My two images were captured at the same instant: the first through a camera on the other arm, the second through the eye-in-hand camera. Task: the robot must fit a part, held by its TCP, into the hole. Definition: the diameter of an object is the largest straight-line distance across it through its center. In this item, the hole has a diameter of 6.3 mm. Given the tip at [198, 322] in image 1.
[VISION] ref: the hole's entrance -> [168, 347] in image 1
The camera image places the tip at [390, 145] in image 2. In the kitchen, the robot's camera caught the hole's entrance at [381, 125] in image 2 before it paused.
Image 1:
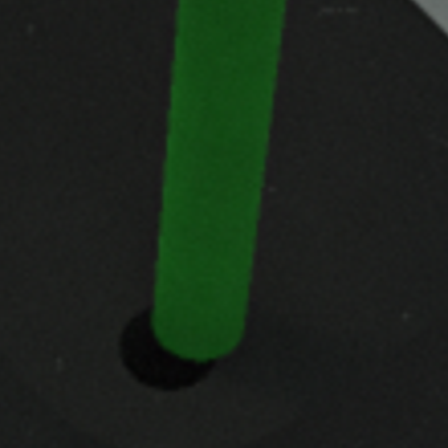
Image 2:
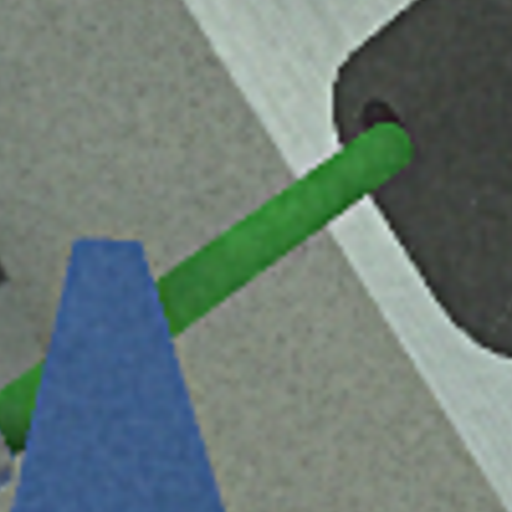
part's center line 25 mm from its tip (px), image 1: [227, 49]
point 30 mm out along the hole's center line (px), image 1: [190, 58]
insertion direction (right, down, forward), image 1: [-0.04, 0.60, 0.80]
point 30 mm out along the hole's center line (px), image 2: [186, 236]
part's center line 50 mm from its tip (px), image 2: [84, 367]
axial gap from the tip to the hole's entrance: 0.5 mm
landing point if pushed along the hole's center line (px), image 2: [393, 143]
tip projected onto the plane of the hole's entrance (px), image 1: [198, 326]

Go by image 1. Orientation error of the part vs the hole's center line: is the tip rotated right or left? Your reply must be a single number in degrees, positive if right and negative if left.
-0.4

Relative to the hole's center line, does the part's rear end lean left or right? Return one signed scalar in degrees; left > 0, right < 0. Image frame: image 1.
-0.4

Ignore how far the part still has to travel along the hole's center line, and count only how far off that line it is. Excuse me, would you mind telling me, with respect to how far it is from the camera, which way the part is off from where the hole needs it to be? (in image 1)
Too far from the camera

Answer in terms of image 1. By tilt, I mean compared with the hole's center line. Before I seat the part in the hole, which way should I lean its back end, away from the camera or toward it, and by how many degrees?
Toward the camera, by 6.3 degrees.

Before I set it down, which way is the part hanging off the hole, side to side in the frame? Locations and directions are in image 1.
Right

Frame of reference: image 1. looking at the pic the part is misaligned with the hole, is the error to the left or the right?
to the right

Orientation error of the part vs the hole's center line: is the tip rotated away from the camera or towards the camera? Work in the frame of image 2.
away

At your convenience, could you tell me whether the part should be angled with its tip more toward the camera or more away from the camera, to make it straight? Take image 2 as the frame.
Toward
